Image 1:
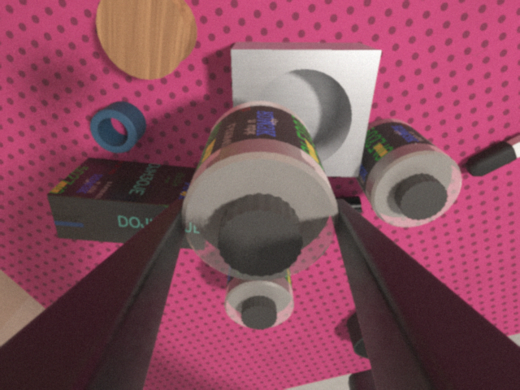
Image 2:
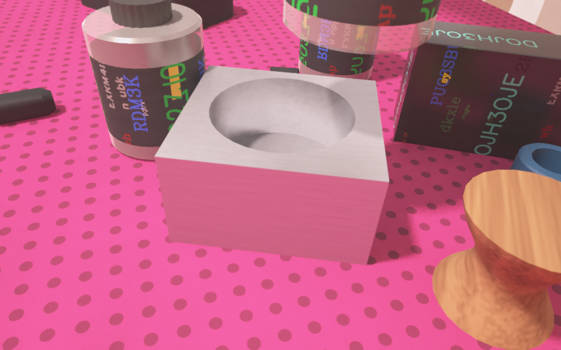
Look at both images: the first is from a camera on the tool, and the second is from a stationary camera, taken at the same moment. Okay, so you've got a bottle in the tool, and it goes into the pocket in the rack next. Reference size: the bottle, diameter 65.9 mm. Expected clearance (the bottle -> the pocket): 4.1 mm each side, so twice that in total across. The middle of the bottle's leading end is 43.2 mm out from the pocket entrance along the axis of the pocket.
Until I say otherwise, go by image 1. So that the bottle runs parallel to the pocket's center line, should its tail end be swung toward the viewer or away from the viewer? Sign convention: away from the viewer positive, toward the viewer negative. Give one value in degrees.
0

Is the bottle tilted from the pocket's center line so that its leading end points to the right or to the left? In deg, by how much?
0°

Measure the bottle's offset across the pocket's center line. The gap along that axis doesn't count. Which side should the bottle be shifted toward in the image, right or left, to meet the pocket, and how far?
Right, 31.0 mm
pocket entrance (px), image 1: [301, 122]
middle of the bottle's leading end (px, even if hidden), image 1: [260, 152]
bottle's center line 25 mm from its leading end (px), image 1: [260, 170]
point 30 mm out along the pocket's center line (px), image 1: [306, 136]
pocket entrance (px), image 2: [282, 110]
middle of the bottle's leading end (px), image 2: [355, 26]
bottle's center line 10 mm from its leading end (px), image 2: [359, 3]
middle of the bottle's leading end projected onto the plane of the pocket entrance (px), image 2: [342, 110]
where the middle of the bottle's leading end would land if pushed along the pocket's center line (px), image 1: [260, 130]
